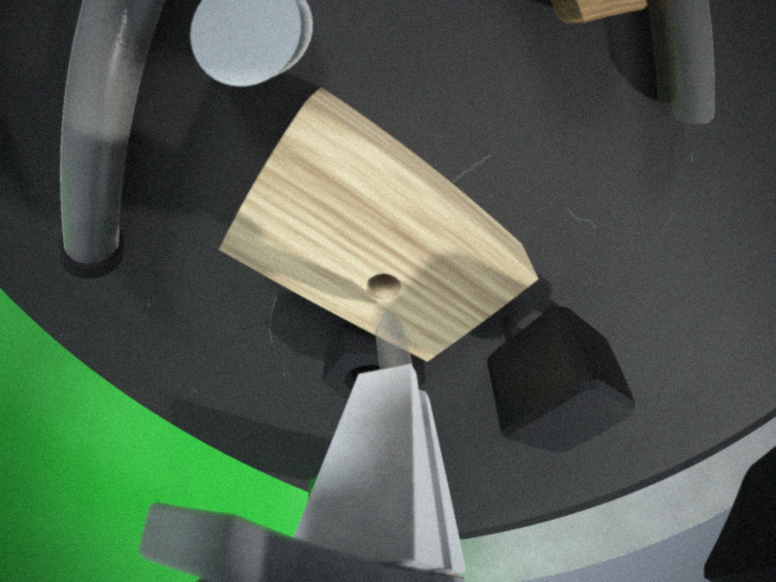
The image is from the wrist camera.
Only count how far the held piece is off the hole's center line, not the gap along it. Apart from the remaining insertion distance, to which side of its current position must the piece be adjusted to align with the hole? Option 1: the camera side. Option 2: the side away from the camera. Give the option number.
1
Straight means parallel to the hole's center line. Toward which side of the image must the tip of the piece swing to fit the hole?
Right
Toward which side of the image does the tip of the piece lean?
Left
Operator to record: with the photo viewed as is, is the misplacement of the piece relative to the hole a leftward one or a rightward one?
Rightward
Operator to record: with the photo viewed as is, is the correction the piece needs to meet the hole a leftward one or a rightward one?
Leftward
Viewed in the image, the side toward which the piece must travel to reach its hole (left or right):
Left
